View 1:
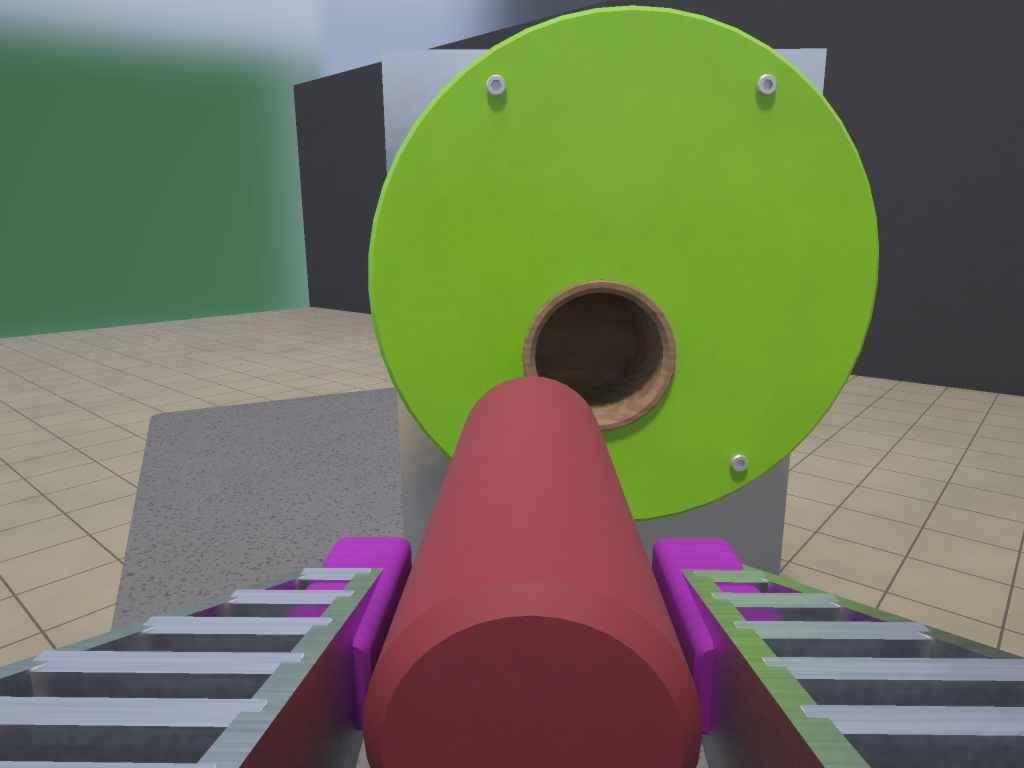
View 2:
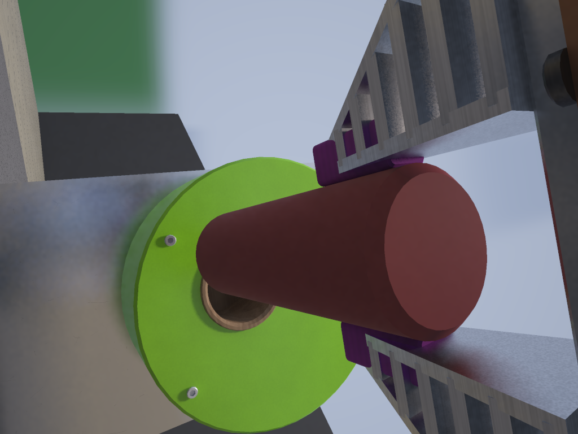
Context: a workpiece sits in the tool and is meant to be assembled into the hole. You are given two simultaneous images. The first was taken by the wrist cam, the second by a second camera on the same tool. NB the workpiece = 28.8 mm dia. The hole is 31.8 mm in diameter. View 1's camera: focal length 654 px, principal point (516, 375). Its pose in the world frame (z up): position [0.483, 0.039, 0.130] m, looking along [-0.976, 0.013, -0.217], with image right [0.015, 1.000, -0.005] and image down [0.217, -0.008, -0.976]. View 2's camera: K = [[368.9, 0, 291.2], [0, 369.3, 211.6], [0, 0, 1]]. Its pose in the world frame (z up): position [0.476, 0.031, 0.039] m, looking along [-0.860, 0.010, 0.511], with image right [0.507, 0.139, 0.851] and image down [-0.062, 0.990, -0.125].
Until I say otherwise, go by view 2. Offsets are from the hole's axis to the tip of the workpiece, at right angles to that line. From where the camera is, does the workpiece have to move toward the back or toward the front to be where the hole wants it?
back
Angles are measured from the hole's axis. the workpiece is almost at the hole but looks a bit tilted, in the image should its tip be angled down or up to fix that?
its tip should be angled up.
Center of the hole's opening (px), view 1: (599, 357)
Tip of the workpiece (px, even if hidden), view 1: (531, 441)
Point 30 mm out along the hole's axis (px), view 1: (620, 386)
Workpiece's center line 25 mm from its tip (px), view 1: (531, 484)
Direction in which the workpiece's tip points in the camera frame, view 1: [0.02, -0.20, 0.98]
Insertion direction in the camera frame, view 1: [-0.01, -0.22, 0.98]
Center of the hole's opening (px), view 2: (244, 286)
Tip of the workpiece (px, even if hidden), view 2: (234, 252)
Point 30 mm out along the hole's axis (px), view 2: (276, 295)
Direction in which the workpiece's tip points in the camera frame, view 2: [-0.52, 0.10, 0.85]
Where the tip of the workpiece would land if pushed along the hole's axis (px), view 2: (210, 250)
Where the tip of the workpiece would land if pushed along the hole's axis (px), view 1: (527, 408)
